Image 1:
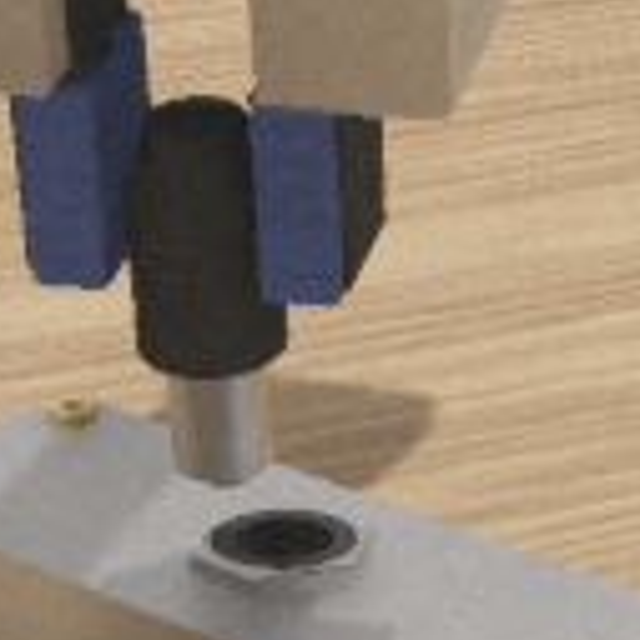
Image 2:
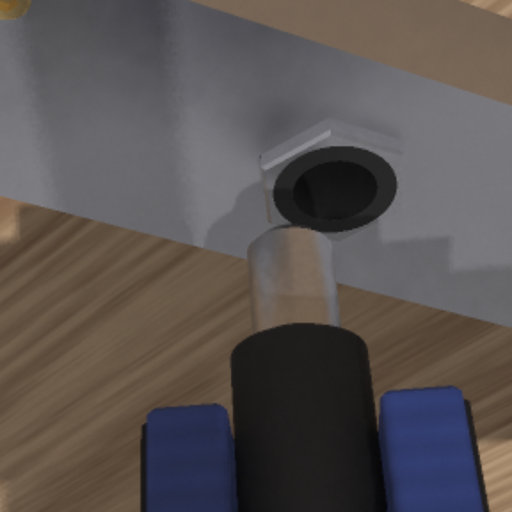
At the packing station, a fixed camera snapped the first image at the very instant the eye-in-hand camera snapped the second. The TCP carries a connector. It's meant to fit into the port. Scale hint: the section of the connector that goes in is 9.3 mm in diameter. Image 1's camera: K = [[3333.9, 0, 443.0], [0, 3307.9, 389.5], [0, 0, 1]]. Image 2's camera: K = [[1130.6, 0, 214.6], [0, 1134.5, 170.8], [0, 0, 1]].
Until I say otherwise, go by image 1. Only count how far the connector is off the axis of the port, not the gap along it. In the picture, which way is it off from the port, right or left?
left

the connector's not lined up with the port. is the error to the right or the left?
to the left

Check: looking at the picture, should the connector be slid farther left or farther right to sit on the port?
Farther right

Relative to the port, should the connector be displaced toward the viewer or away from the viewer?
Toward the viewer

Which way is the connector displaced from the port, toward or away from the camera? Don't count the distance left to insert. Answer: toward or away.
away

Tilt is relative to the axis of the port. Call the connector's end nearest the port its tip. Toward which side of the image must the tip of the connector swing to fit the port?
Left

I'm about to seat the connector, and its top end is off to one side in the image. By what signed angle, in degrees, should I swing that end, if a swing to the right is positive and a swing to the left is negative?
3°

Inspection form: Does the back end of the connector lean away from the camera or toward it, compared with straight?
The back end leans 9° toward the camera.
